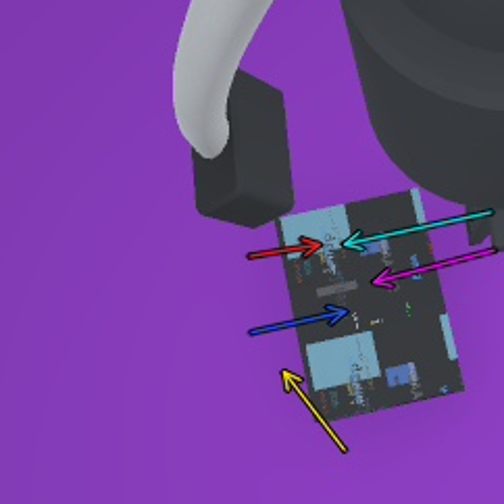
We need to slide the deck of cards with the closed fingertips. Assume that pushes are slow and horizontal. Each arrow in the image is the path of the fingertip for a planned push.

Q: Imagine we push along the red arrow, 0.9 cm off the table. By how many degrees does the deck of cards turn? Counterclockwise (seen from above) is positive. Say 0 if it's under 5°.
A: -14
